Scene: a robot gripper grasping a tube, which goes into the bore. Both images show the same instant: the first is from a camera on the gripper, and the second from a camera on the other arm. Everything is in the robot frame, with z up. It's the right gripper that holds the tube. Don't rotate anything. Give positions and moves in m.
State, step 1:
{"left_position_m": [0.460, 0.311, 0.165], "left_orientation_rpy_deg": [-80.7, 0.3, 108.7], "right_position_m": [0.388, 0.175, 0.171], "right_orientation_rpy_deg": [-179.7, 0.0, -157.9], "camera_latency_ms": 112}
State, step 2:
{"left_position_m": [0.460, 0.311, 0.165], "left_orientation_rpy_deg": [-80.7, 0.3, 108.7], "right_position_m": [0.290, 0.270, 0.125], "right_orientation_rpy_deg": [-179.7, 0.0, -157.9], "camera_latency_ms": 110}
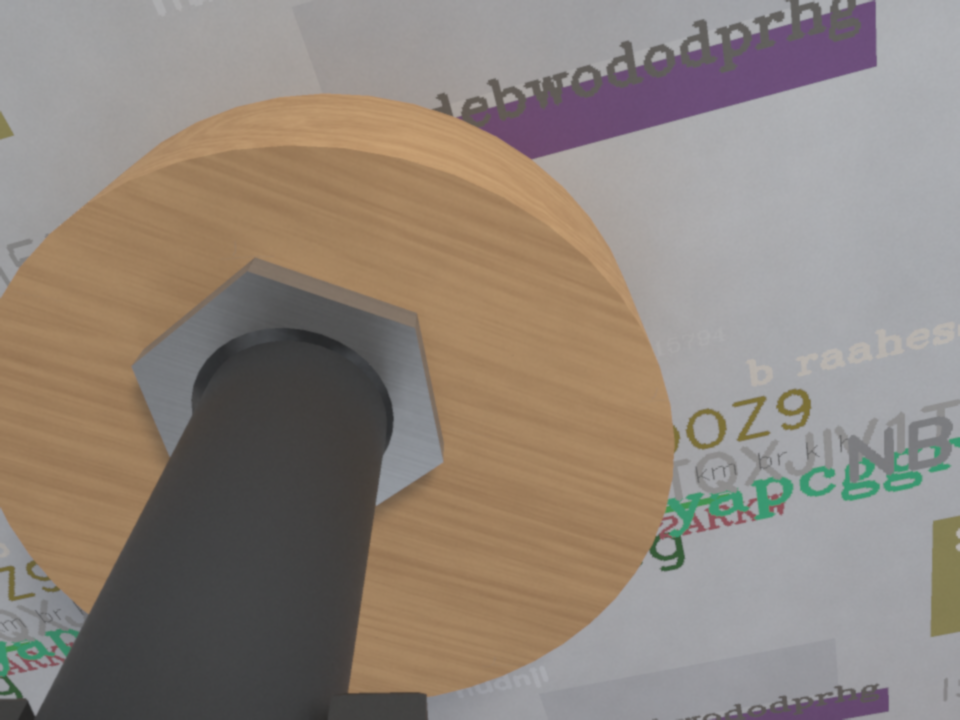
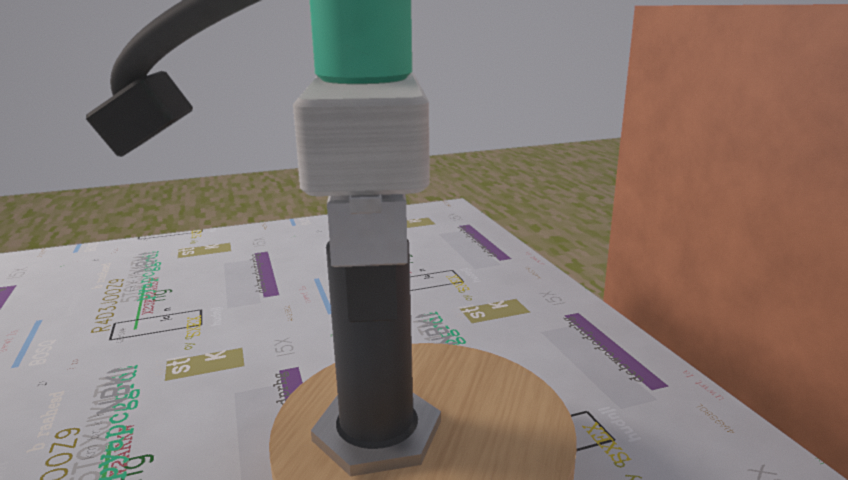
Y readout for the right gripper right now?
0.270
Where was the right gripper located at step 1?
[0.388, 0.175, 0.171]
